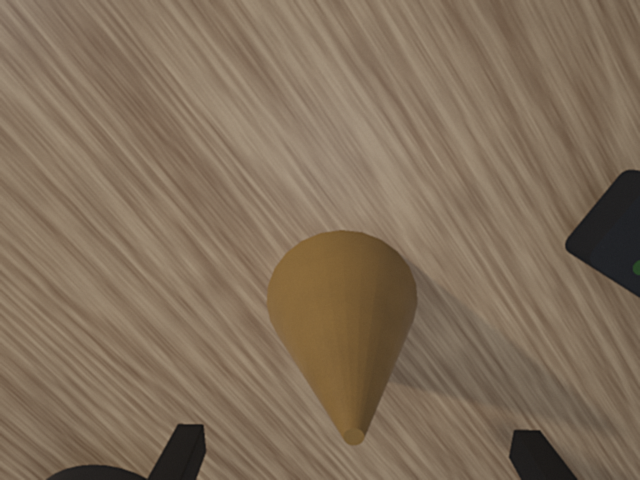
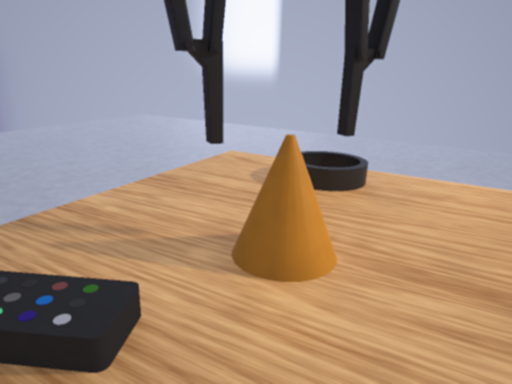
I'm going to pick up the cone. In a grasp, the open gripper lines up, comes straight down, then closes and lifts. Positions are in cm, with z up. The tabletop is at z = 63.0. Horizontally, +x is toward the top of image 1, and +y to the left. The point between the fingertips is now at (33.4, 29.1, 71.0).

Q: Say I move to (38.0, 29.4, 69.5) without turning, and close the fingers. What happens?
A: The fingers miss it, and close on air.
